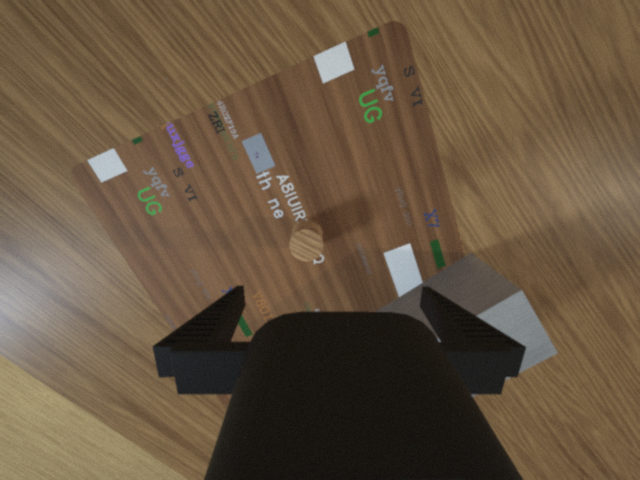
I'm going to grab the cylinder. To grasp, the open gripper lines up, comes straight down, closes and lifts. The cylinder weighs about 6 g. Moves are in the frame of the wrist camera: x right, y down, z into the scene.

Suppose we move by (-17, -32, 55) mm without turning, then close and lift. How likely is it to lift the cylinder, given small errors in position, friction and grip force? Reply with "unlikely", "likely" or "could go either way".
likely

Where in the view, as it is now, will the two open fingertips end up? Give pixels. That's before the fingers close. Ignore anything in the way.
(240, 236) and (370, 237)

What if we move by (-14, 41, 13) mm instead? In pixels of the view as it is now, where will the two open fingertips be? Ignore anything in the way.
(226, 362) and (389, 362)

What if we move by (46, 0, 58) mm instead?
(329, 280) and (457, 281)

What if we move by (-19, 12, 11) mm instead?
(216, 314) and (381, 314)

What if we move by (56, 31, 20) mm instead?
(348, 341) and (503, 342)
